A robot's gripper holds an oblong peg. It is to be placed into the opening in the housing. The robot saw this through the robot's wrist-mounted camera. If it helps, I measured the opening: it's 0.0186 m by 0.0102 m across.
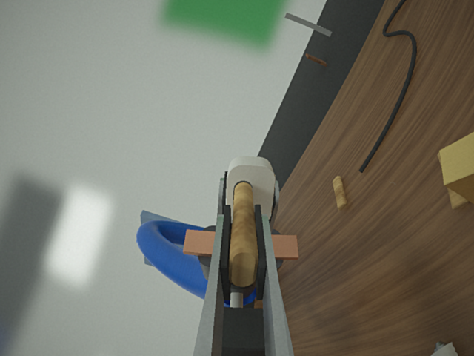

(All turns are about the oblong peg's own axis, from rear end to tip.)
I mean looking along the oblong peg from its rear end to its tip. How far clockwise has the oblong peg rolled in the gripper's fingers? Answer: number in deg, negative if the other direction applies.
4
